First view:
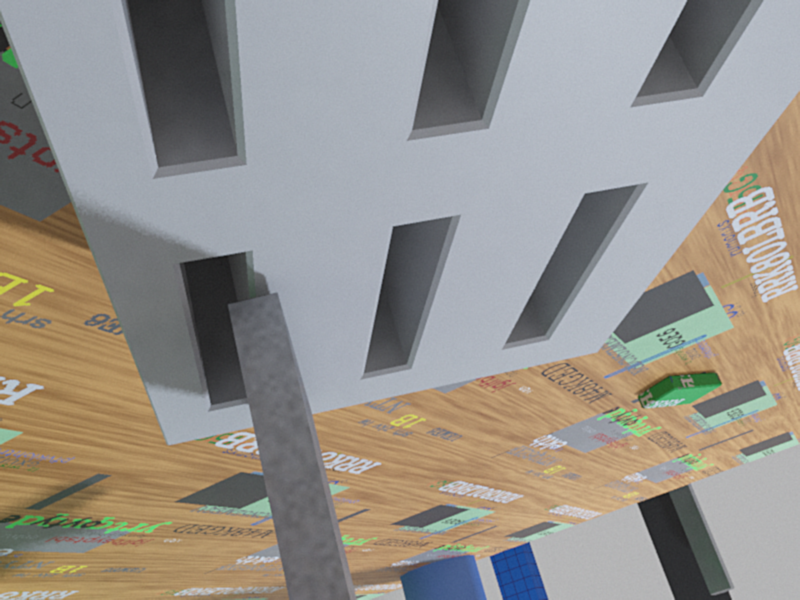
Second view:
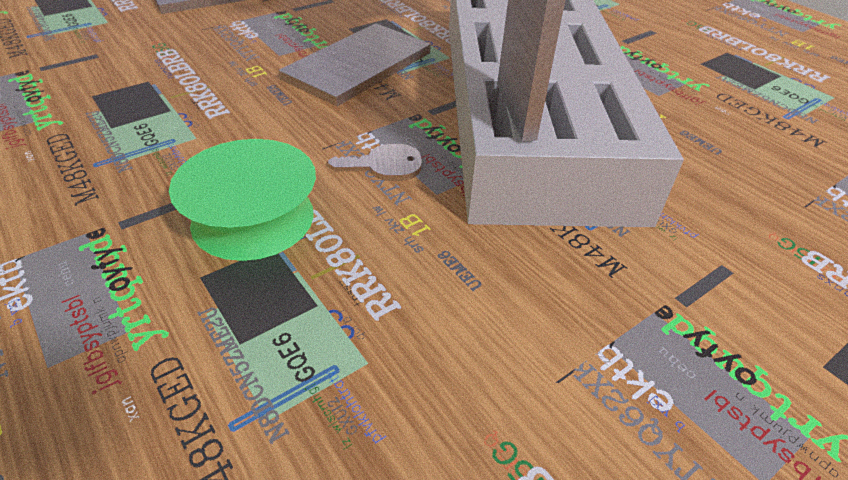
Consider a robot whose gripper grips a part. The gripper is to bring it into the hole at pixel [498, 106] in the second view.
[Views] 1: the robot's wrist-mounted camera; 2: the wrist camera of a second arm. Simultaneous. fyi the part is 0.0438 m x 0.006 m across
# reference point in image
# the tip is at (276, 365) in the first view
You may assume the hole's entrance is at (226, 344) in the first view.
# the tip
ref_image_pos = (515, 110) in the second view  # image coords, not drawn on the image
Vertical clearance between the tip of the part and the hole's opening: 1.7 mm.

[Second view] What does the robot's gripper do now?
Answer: Twist the part 6.8° clockwise, as seen from its rear end. Shift the part 7.4 mm left and 4.9 mm away from the camera. Then push it straight in.
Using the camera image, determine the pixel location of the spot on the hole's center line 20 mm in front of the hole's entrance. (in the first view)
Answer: (255, 488)
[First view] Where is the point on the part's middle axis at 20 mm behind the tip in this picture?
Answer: (307, 502)
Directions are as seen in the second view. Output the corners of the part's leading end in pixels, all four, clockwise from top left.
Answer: (496, 84), (510, 83), (537, 140), (521, 141)
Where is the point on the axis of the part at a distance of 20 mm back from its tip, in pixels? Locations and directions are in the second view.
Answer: (523, 65)
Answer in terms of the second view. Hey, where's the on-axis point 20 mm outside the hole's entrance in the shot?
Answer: (504, 61)
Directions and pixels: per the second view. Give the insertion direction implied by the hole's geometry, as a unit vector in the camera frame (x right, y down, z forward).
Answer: [-0.03, 0.72, 0.69]
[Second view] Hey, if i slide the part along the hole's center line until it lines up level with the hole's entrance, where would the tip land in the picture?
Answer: (515, 114)
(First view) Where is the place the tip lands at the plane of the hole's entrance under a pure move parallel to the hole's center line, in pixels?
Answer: (273, 354)
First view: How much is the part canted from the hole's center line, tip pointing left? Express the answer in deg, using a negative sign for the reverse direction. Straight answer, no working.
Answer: 0.0
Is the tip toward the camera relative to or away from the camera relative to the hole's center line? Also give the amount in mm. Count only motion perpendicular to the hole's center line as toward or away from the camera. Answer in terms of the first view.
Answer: 6.5 mm away
